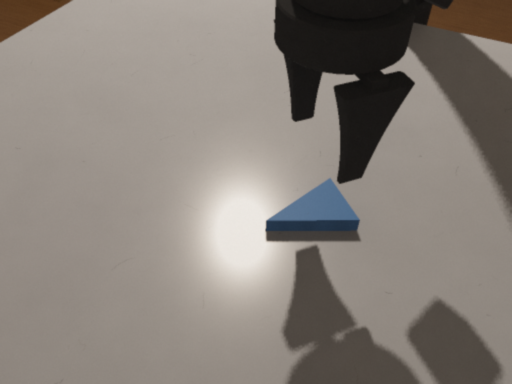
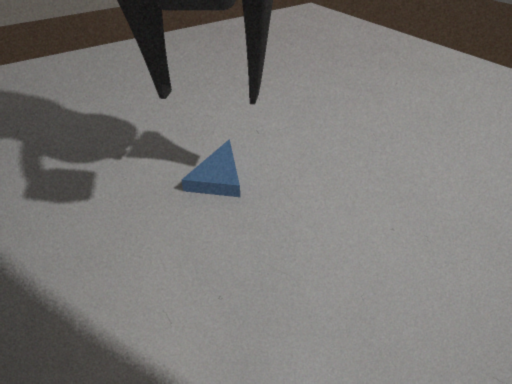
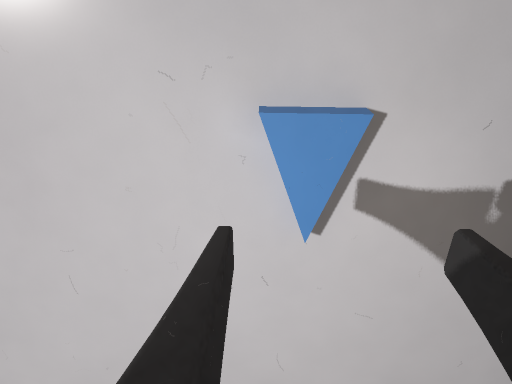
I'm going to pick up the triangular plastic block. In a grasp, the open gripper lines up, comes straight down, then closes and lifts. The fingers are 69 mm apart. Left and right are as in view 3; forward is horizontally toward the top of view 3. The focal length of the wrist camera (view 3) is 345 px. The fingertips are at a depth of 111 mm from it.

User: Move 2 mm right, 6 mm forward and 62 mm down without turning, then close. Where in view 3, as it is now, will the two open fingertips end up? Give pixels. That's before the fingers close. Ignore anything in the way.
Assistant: [248, 161] and [394, 162]

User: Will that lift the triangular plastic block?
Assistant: No

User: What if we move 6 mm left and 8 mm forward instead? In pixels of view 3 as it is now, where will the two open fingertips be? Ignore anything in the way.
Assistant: [214, 227] and [437, 230]

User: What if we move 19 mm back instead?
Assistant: [235, 292] and [435, 295]

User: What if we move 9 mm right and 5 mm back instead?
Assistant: [259, 260] and [471, 264]

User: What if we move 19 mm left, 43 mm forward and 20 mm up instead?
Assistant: [135, 137] and [454, 139]

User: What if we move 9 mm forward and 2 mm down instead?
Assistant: [233, 219] and [452, 222]

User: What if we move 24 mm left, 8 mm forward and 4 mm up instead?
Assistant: [153, 232] and [380, 235]
